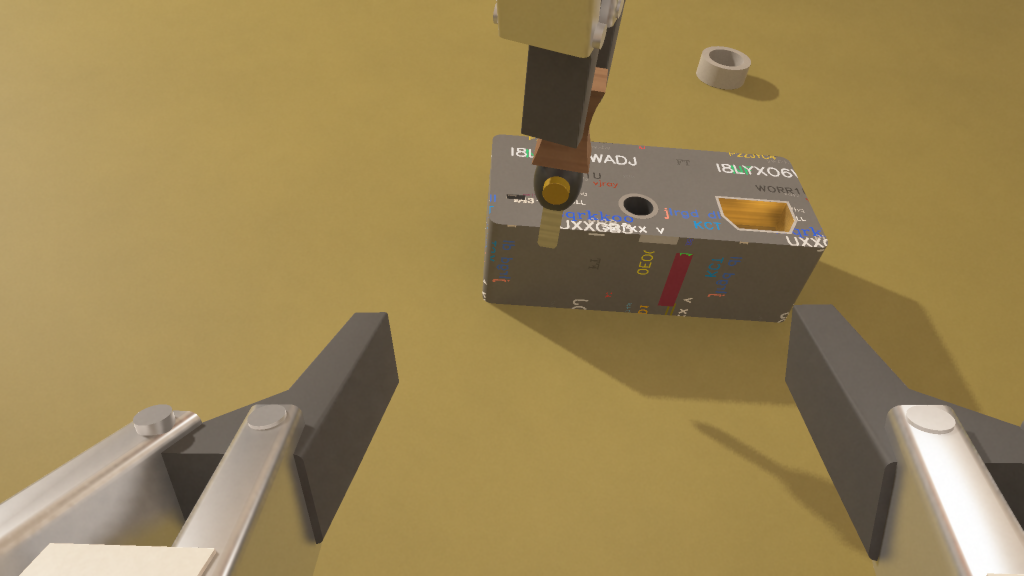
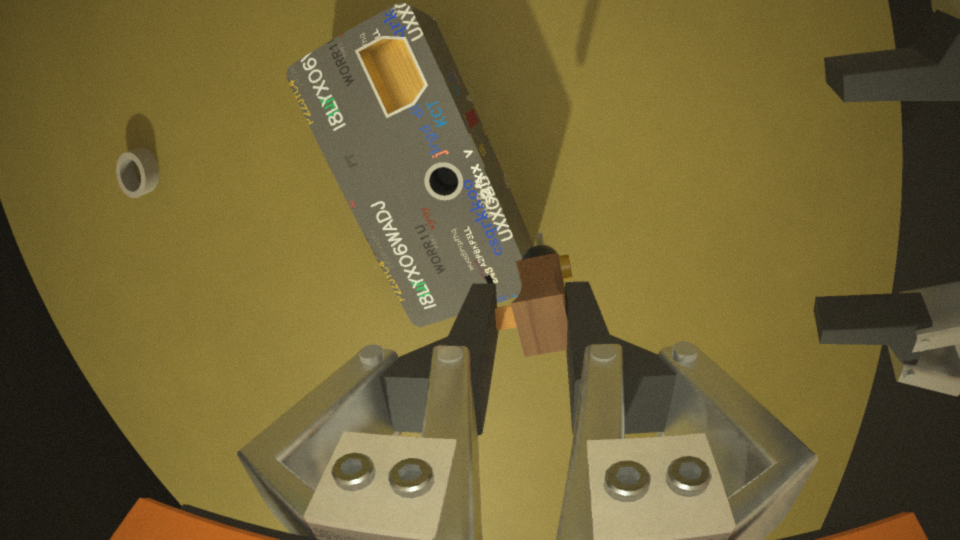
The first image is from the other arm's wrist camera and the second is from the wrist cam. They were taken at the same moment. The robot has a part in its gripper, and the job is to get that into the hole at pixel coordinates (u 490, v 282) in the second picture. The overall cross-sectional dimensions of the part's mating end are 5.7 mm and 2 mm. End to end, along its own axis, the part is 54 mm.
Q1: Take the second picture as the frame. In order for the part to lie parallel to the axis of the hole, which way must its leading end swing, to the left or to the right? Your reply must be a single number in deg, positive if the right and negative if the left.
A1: 0

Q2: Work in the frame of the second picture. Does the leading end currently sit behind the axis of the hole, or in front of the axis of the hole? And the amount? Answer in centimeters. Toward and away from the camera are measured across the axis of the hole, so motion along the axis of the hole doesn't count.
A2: 1.8 cm in front

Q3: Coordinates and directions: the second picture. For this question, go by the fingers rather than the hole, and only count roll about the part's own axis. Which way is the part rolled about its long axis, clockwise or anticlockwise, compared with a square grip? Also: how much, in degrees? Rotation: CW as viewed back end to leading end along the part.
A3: 11° anticlockwise

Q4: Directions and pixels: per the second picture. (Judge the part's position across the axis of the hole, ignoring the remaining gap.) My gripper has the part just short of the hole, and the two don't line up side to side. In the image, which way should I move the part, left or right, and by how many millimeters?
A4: Left, 16 mm

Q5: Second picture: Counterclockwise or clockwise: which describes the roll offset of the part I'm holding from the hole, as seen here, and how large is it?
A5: Clockwise, 8°.
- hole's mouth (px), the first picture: [516, 196]
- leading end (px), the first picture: [546, 245]
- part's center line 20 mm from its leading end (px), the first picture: [556, 191]
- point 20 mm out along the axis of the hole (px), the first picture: [522, 143]
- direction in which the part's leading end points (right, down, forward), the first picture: [-0.08, 0.70, 0.71]
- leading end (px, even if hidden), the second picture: [541, 239]
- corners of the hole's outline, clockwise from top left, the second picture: [484, 276], [490, 274], [496, 288], [490, 290]
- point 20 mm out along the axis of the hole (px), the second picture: [484, 311]
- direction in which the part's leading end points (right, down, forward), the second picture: [0.11, -0.42, 0.90]
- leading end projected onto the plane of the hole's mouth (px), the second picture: [541, 239]
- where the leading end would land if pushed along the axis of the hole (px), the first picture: [546, 246]
